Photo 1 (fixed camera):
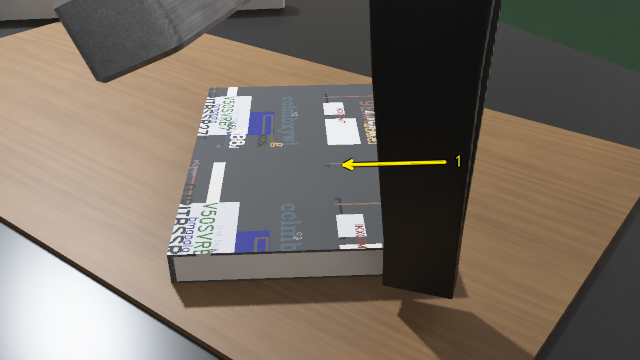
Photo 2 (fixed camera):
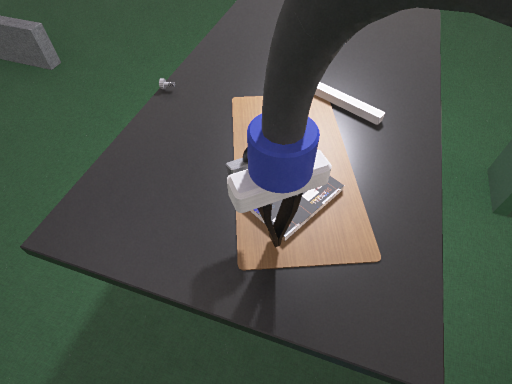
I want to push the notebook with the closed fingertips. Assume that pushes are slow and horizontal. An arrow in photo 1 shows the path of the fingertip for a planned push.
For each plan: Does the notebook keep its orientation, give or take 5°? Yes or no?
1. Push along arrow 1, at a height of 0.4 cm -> Yes
